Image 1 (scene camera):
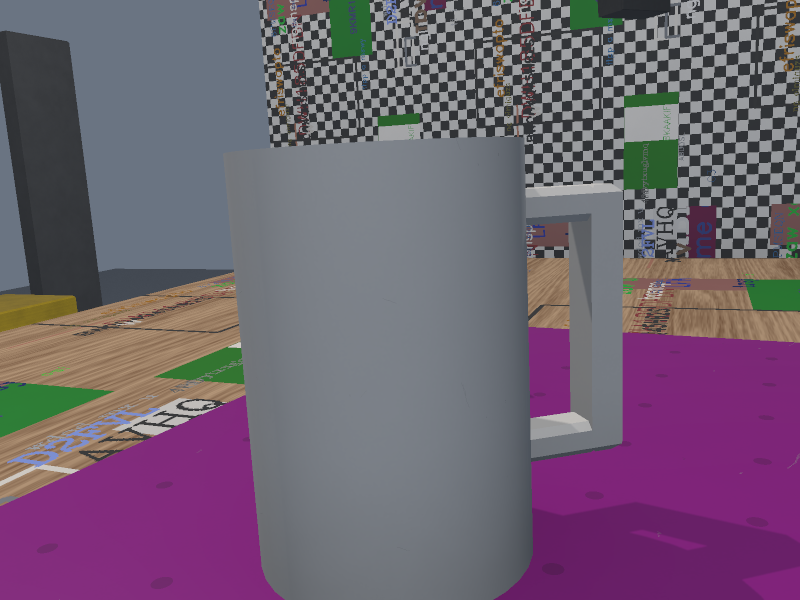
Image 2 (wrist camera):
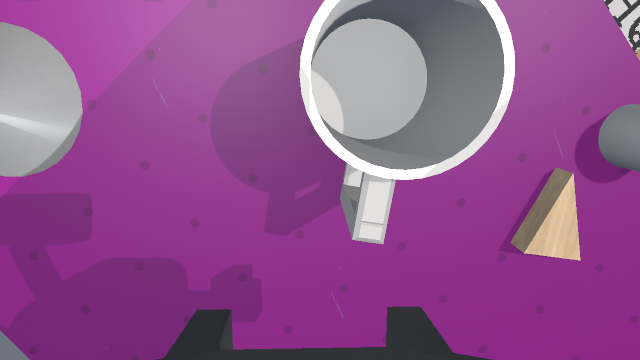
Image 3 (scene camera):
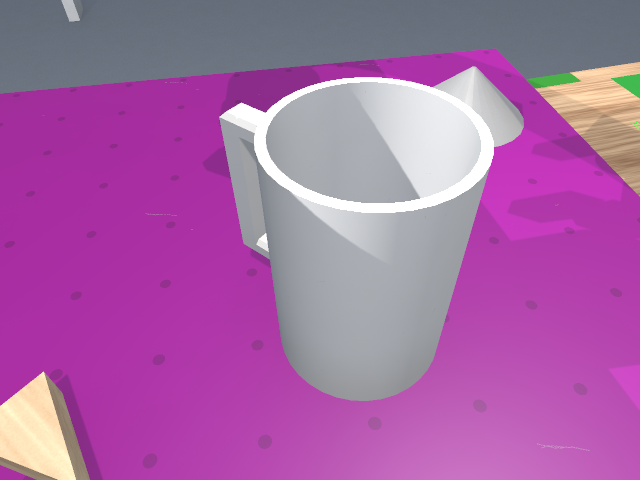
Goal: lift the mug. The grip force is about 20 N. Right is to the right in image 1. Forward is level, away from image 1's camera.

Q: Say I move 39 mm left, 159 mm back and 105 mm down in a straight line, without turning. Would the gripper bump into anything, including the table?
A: No
